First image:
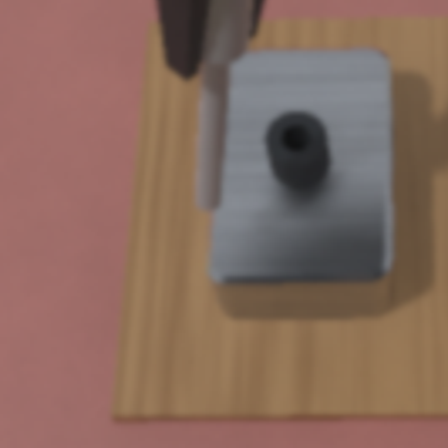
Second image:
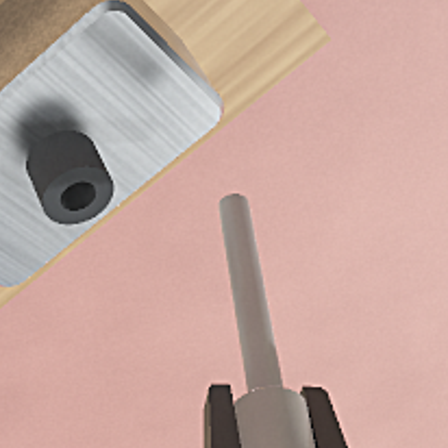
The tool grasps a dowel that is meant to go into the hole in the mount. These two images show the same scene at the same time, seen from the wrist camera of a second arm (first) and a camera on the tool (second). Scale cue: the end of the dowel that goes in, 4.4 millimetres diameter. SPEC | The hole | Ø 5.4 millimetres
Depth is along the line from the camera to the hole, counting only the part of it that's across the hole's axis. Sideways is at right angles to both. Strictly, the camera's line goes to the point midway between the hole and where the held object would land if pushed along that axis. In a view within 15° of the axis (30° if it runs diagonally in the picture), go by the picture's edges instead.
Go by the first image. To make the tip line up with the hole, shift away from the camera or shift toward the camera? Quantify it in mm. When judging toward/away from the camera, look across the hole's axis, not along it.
Away, 12.1 mm
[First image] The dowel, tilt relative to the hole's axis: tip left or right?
Left
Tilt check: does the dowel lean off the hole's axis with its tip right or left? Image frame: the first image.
Left
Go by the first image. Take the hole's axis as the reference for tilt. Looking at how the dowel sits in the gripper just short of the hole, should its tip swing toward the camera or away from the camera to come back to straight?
Its tip should swing 10° away from the camera.
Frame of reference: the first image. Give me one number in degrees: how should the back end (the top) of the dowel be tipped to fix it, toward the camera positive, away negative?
+10°
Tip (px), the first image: (208, 200)
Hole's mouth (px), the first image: (296, 138)
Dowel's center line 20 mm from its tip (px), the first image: (213, 117)
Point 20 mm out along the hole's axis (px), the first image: (284, 76)
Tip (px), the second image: (233, 205)
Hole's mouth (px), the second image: (78, 196)
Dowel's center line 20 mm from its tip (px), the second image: (251, 310)
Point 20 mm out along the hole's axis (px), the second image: (123, 293)
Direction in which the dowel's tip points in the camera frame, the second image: [0.03, -0.72, 0.70]
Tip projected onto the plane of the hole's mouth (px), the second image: (211, 169)
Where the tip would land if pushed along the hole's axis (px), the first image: (215, 222)
